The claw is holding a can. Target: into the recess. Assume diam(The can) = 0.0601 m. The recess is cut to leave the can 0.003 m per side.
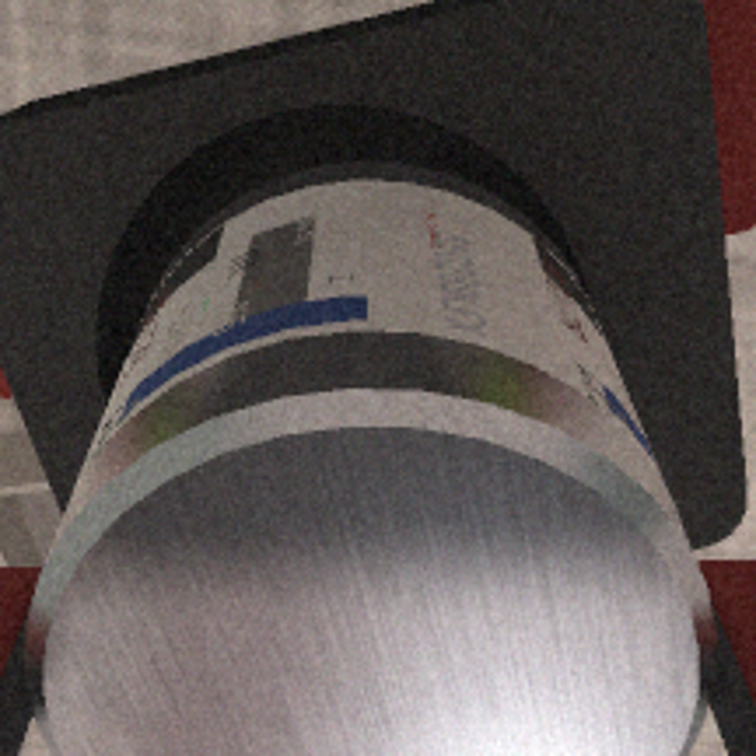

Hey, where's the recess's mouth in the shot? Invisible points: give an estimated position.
(347, 369)
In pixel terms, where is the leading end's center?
(371, 390)
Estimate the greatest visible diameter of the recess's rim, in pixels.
499
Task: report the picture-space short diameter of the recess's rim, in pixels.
475
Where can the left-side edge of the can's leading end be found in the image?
(156, 382)
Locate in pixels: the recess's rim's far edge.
(341, 583)
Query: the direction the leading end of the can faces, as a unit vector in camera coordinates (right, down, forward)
[-0.03, -0.57, 0.82]
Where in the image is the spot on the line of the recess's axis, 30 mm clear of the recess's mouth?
(341, 459)
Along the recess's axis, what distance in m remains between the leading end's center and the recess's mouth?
0.0038 m
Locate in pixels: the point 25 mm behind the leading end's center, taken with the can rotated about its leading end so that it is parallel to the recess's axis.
(371, 468)
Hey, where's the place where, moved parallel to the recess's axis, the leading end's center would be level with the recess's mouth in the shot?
(371, 380)
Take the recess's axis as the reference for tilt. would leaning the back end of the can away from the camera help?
no
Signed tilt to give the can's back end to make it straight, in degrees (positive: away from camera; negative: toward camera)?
-6°
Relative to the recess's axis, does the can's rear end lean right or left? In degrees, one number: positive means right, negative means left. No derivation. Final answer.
+1
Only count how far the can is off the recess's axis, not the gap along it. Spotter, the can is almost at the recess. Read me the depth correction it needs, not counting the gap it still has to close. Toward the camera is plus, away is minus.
+1.4 mm
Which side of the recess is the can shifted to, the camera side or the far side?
The far side, 1.4 mm.
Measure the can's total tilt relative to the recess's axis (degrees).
6
